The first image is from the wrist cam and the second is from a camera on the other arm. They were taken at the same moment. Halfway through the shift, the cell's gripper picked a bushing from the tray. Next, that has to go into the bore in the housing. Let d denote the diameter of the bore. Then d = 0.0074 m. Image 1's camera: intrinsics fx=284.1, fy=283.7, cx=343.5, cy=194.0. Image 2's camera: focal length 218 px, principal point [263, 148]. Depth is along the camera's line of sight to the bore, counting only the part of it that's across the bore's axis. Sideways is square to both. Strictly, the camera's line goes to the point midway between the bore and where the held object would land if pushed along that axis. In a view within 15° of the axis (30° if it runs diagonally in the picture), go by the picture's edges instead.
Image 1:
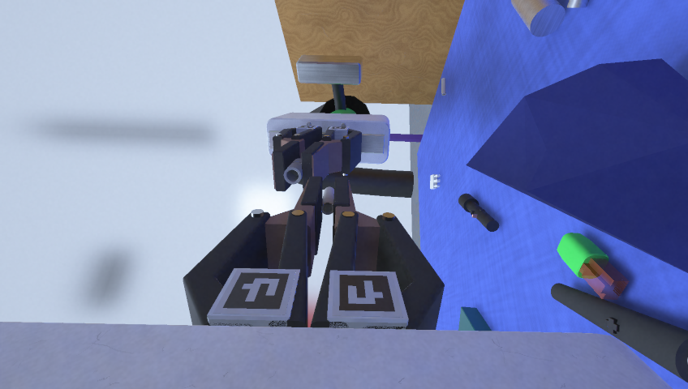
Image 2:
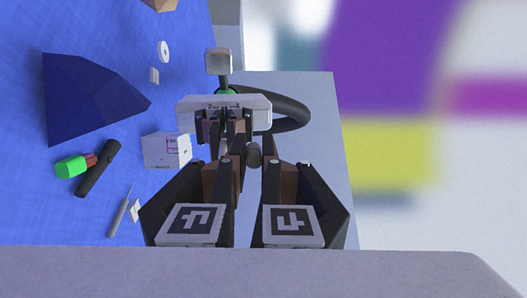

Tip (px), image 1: [329, 192]
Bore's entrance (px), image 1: [292, 175]
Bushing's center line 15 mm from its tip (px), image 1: [328, 200]
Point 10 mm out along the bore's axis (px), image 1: [288, 181]
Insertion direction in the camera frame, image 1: [0.06, -0.36, 0.93]
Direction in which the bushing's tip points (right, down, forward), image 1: [-0.01, -0.31, 0.95]
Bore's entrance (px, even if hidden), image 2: [253, 148]
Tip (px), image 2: [222, 158]
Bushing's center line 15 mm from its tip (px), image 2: [223, 149]
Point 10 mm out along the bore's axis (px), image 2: [252, 143]
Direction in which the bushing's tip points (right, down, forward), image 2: [0.15, 0.43, -0.89]
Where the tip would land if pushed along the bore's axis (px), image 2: [222, 159]
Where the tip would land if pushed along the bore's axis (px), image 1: [330, 190]
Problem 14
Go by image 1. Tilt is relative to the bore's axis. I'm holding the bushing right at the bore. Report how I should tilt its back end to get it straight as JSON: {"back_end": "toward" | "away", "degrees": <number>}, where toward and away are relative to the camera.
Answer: {"back_end": "away", "degrees": 5}
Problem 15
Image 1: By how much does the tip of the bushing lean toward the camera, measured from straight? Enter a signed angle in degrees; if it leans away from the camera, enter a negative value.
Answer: -5°
